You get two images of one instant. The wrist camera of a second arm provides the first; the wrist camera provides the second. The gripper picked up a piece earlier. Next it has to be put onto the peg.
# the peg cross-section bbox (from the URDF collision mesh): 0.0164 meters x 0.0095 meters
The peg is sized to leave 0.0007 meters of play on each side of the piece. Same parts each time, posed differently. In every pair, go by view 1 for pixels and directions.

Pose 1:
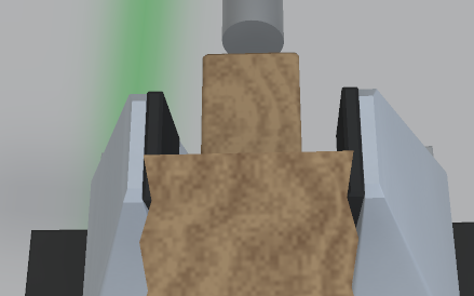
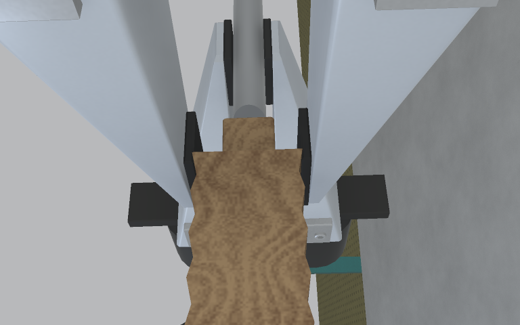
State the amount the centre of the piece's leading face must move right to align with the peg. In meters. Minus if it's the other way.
0.0000

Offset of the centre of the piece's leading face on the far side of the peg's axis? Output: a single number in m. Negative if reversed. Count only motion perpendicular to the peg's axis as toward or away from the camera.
0.0000

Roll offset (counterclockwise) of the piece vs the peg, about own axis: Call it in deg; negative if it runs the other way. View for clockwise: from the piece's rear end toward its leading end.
0

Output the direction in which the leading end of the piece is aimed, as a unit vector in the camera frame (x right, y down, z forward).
[-0.01, -0.89, 0.46]

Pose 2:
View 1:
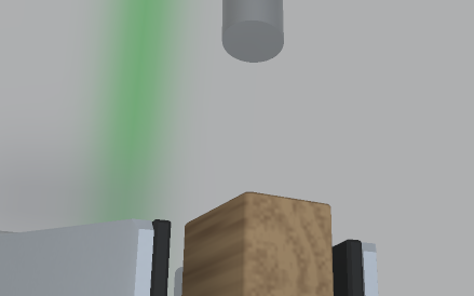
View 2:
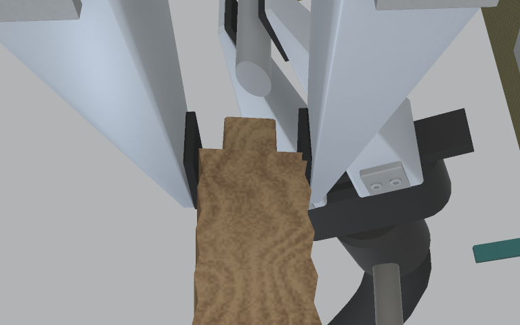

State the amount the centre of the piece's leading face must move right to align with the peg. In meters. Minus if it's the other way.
-0.0001

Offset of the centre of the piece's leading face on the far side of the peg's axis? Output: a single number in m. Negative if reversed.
0.0031

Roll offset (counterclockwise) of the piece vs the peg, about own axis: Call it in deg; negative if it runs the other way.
-30

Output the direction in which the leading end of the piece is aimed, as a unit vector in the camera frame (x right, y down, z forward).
[0.01, -0.88, 0.48]

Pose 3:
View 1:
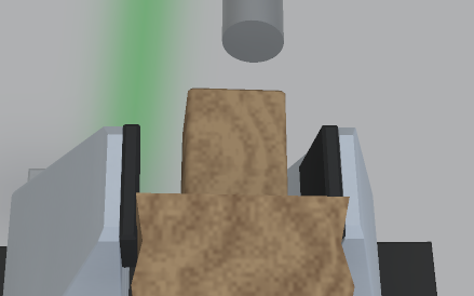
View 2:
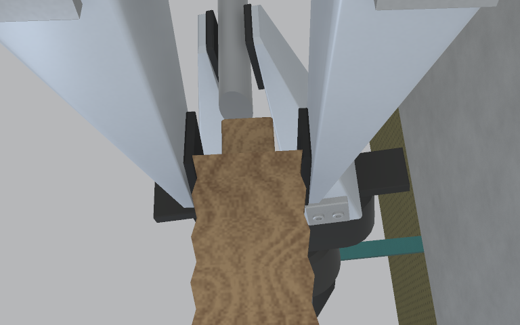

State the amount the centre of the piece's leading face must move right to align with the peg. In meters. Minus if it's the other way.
0.0033

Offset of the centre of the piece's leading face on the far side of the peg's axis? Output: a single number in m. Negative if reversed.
0.0002

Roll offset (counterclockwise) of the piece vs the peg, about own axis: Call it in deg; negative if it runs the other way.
-8

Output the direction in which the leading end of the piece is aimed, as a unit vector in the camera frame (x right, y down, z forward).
[-0.01, -0.88, 0.47]

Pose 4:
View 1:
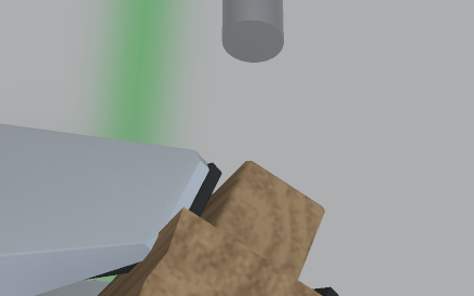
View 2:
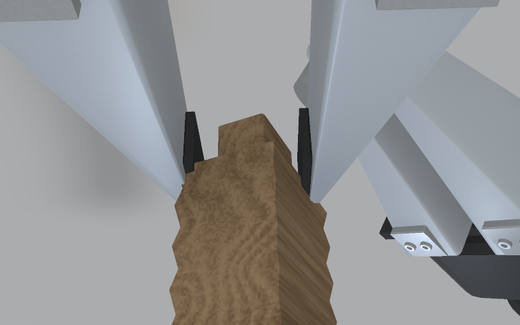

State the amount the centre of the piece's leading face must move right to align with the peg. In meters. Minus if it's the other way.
-0.0006

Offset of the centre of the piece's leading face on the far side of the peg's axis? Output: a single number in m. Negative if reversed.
0.0089

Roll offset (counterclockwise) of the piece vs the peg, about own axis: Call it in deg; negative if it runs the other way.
-25

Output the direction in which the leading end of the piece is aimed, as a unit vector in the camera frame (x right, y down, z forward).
[0.36, -0.63, 0.69]

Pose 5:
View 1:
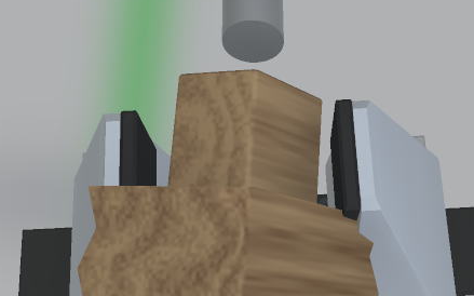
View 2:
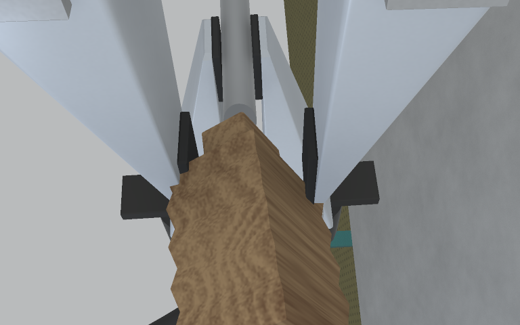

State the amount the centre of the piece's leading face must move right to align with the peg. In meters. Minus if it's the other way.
0.0000

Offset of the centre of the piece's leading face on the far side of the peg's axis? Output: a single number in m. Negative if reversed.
0.0002

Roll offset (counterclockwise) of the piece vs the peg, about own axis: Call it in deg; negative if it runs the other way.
28

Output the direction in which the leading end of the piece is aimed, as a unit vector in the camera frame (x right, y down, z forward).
[0.07, -0.94, 0.33]
